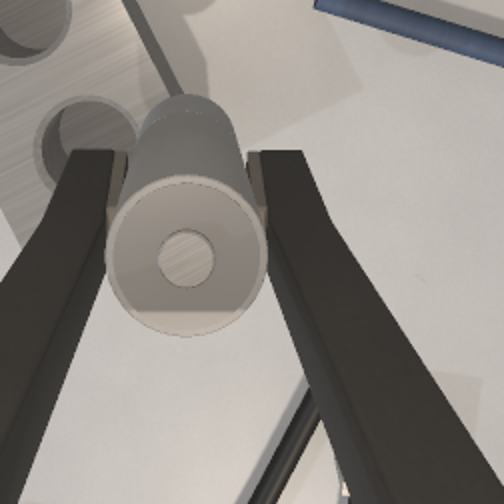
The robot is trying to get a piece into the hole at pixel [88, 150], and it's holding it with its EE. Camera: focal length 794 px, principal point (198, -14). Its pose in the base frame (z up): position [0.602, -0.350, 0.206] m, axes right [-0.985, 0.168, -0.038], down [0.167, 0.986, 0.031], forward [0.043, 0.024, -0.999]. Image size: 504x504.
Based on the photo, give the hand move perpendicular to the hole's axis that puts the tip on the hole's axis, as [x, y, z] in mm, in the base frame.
[23.8, 0.7, 0.0]
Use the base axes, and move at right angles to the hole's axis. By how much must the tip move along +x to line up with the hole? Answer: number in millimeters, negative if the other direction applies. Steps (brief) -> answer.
Move right ≈ -23.4 mm, along [-0.99, 0.17, 0.00]
Move down in the image ≈ 4.7 mm, along [0.17, 0.99, 0.00]
x: -23.4 × -0.99 + 4.7 × 0.17 = 24.0 mm
So: 24.0
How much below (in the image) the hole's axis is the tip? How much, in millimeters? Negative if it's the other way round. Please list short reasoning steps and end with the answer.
Tip at (187, 142), hole at (88, 150)
Gap along the axis ≈ 10.7 mm
Pushed straight in, it lands at (189, 131)
Its miss has a component of 20.2 px up in the image
Scale that way ≈ 4.31 px/mm
Offset = 20.2 / 4.31 = 4.7 mm
So: -4.7
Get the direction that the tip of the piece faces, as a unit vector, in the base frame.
[0.05, 0.01, -1.00]
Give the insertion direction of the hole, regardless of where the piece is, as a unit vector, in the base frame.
[0.00, 0.00, -1.00]
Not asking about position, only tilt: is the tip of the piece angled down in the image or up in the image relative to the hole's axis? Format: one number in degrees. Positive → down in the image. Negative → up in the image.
1
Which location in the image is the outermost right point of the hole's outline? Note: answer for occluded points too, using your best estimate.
(137, 151)
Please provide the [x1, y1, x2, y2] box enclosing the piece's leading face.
[139, 94, 235, 190]
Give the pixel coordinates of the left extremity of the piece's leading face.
(138, 142)
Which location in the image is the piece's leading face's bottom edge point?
(187, 190)
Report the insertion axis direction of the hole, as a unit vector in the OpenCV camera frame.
[0.04, -0.03, 1.00]
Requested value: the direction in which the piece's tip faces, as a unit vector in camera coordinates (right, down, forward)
[-0.01, -0.01, 1.00]
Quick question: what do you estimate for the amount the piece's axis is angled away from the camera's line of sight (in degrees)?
12°
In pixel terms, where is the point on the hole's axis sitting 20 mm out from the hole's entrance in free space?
(71, 174)
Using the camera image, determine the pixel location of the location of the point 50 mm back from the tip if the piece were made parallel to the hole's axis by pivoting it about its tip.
(170, 216)
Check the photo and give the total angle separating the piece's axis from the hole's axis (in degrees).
3°
